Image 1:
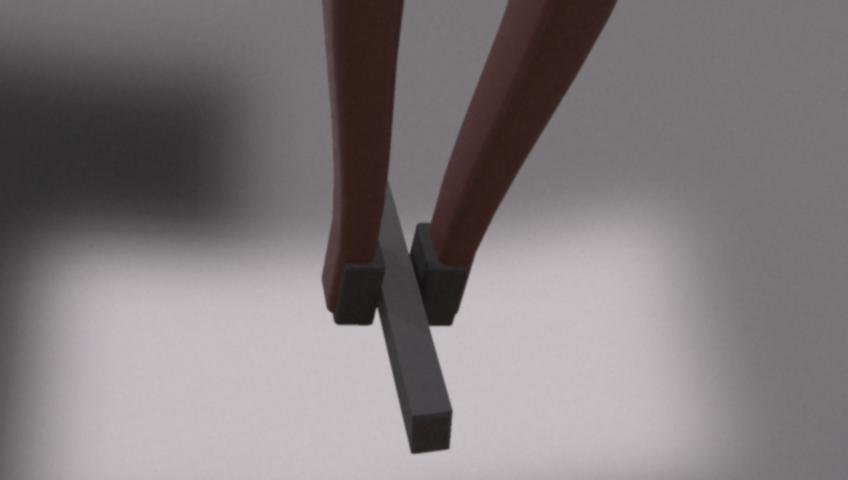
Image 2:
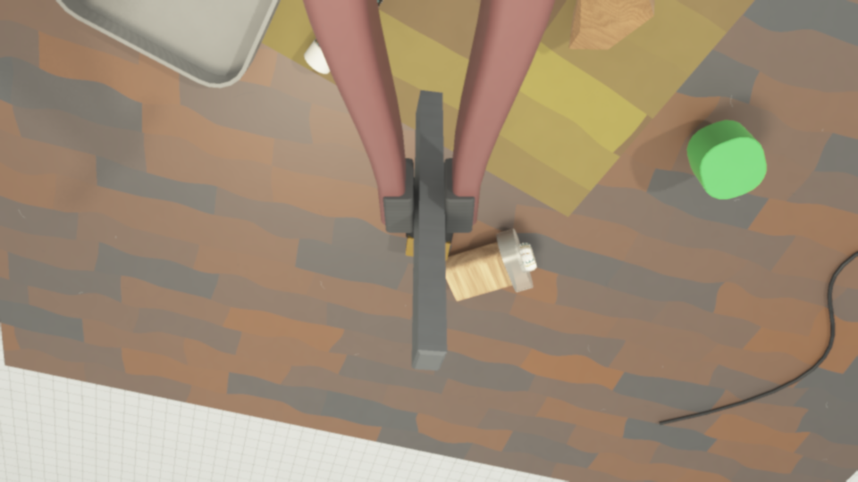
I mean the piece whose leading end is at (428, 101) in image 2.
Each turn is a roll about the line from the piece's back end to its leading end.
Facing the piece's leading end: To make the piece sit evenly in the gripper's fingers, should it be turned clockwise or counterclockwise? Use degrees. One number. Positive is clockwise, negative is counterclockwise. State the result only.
10
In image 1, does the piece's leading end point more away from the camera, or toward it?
toward
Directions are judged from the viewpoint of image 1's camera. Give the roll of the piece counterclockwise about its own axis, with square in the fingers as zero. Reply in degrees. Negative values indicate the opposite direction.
10
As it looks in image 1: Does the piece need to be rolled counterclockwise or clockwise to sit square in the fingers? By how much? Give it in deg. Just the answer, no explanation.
clockwise, 10 deg
